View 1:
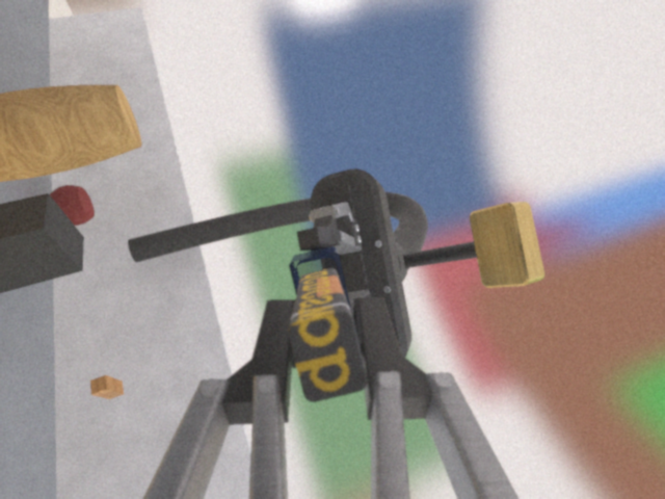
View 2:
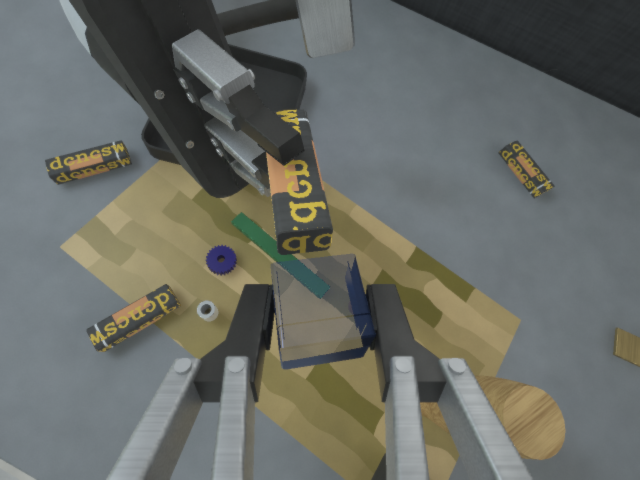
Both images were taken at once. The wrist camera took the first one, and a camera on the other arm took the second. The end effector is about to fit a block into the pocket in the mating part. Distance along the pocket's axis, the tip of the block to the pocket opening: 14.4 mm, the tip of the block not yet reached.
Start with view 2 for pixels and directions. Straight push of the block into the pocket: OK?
Yes. It's lined up and straight, so guide it straight in.

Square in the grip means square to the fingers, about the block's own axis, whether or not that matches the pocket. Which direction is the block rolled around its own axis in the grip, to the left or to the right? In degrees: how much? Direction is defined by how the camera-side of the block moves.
12° right
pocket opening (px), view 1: (320, 286)
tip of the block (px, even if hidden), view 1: (322, 294)
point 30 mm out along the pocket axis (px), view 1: (320, 301)
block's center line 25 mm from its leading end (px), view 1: (324, 309)
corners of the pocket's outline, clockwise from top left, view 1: (292, 265), (335, 255), (347, 307), (305, 317)
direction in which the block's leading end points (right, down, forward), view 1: [-0.05, -0.10, 0.99]
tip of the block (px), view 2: (304, 242)
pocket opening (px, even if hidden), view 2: (312, 274)
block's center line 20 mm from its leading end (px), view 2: (298, 203)
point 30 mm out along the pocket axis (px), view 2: (301, 213)
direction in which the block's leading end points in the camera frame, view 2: [0.16, 0.83, -0.53]
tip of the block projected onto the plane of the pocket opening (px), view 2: (310, 273)
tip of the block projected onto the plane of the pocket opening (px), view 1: (322, 287)

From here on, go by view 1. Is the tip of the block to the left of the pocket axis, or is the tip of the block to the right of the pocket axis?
right
